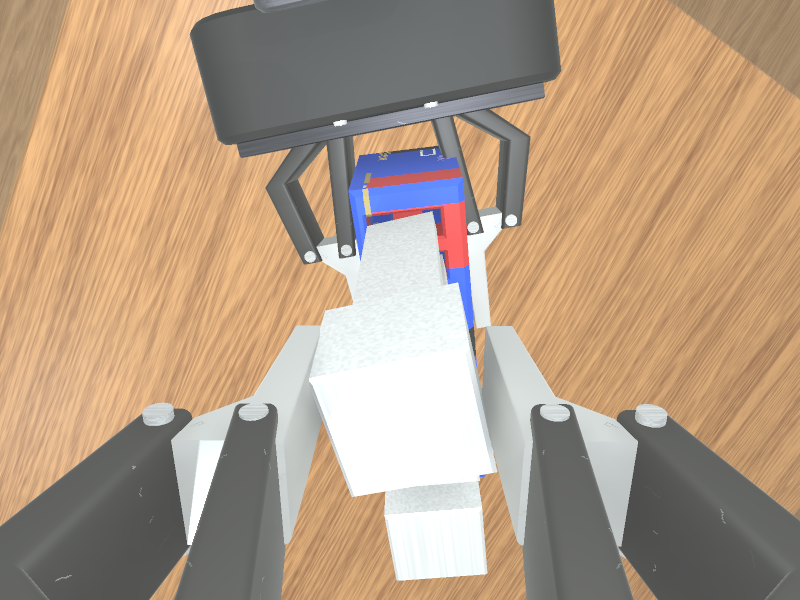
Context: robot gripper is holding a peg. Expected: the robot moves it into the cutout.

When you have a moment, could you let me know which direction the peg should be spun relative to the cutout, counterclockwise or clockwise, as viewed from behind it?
Clockwise
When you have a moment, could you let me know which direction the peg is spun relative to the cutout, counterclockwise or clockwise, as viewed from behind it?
Counterclockwise
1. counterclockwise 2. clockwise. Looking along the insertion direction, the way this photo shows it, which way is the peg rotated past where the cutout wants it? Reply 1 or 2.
1
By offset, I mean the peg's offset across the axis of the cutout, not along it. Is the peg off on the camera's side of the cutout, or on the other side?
the camera's side
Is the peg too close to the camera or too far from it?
Too close
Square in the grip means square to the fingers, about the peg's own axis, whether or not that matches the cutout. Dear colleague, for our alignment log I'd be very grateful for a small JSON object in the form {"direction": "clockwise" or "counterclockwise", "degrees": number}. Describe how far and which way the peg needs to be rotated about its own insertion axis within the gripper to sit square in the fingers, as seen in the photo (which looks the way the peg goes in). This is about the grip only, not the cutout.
{"direction": "clockwise", "degrees": 14}
